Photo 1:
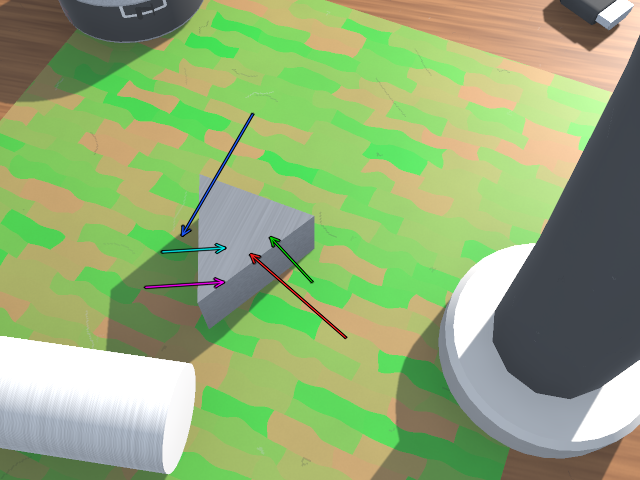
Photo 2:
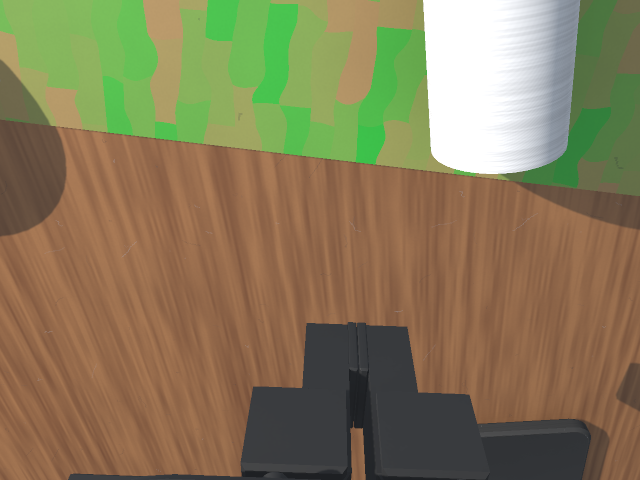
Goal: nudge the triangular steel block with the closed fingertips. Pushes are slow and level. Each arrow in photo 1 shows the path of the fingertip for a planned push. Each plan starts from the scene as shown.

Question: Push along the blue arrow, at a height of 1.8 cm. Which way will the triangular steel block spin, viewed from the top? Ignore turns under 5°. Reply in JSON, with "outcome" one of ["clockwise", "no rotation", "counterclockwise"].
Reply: {"outcome": "counterclockwise"}

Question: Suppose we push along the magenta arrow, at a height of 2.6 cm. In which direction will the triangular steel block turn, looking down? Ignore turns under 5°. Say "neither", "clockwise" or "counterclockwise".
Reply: counterclockwise
